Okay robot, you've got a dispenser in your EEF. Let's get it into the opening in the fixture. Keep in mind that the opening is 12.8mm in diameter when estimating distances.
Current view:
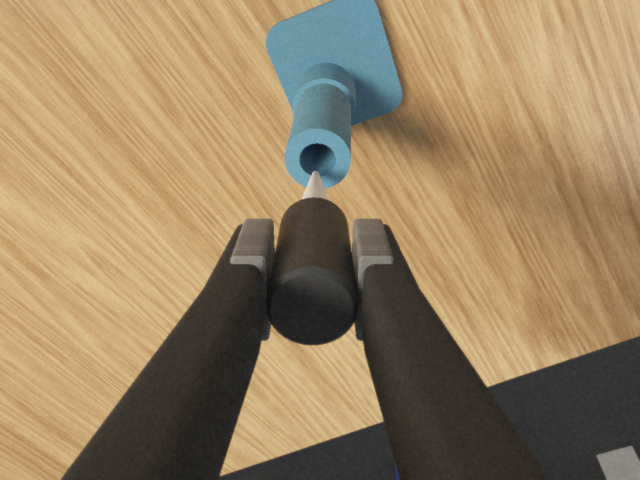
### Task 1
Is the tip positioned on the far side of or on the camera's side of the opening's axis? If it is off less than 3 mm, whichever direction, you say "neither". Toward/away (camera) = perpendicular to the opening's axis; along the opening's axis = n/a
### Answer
Far side

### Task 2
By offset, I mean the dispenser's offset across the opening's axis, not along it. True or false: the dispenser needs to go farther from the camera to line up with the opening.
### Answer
False

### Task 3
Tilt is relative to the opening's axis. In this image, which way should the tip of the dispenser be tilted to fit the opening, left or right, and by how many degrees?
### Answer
Right, 2 degrees

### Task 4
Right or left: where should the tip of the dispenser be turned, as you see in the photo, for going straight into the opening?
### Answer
right

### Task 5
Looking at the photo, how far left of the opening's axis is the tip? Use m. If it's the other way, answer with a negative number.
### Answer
0.000

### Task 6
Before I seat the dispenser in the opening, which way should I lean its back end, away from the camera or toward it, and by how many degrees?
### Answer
Away from the camera, by 10 degrees.

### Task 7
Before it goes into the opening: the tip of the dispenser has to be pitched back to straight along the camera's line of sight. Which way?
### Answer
Toward the lens

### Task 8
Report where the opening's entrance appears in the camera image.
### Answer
(317, 160)

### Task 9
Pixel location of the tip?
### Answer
(315, 174)

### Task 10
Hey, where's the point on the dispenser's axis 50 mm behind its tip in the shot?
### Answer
(314, 232)

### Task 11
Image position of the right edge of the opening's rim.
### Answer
(335, 162)

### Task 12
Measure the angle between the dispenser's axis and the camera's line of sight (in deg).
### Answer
17°

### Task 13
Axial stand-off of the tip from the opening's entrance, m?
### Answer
0.002 m

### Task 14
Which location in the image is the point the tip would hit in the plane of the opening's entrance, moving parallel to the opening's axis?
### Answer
(315, 171)

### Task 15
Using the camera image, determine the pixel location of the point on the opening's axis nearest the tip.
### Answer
(317, 162)
